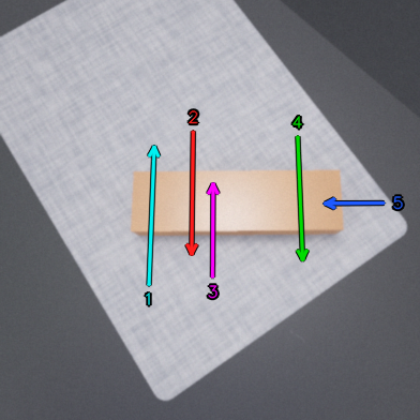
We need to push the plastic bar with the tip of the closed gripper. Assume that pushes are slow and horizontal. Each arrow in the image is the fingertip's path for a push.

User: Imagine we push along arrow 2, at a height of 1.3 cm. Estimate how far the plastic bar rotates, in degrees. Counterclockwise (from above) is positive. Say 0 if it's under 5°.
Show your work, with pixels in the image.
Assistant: The push goes from (193, 131) to (191, 253).
In the image, it goes mostly down.
The center of mass is at (237, 203).
The push's line passes left of the center of mass.
Pushing down, left of the center of mass, turns it counterclockwise.
Answer: 47
